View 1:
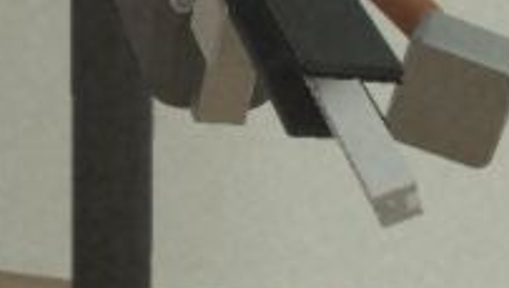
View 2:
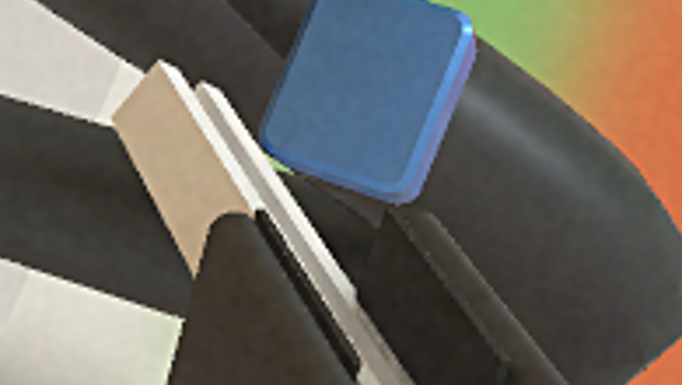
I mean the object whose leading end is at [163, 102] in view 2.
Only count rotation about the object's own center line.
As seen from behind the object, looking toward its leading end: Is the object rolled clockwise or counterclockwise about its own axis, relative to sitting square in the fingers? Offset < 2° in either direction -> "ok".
Clockwise
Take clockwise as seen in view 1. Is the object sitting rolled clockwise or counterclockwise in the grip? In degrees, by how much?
Counterclockwise, 27.5°
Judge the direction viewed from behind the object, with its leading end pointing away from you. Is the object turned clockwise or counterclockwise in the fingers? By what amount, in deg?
Clockwise, 27.5°
